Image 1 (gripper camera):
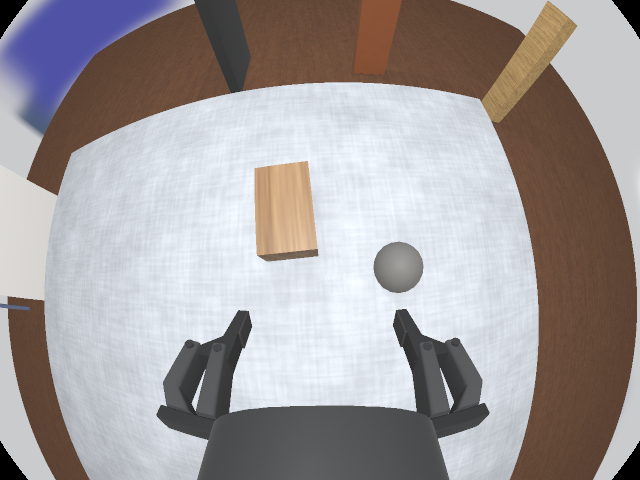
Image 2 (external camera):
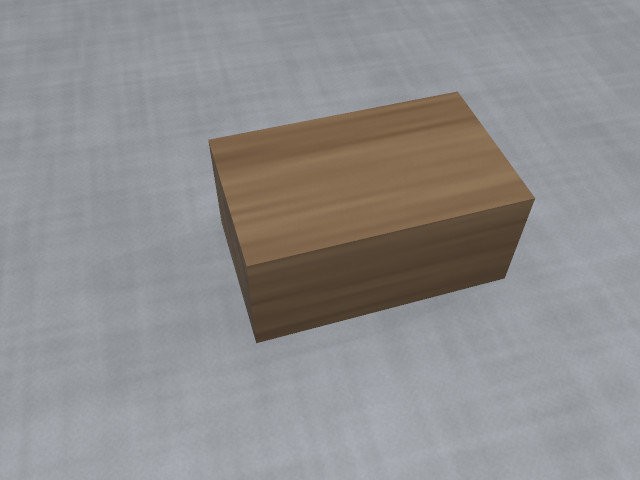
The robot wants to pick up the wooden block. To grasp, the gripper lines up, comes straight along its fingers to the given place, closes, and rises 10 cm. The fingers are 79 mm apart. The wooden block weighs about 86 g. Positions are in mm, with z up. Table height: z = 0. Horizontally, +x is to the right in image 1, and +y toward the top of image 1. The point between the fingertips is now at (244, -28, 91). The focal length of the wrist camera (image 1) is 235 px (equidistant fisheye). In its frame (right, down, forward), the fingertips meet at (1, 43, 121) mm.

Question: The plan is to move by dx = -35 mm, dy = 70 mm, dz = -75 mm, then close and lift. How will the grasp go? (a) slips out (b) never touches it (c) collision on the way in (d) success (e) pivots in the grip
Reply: d

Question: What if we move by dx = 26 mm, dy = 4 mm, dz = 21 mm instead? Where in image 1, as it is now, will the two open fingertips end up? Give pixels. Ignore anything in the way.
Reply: (292, 318) and (454, 309)

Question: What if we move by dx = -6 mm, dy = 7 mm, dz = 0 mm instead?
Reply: (240, 305) and (383, 305)

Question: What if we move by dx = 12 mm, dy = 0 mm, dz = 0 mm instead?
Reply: (271, 319) and (414, 316)

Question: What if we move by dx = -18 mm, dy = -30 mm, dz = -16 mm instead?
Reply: (232, 359) and (357, 363)

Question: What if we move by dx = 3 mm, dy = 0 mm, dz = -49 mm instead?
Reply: (273, 312) and (378, 311)

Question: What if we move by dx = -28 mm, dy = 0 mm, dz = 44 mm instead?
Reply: (159, 320) and (355, 333)

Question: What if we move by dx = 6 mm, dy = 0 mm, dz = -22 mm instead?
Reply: (270, 315) and (393, 313)
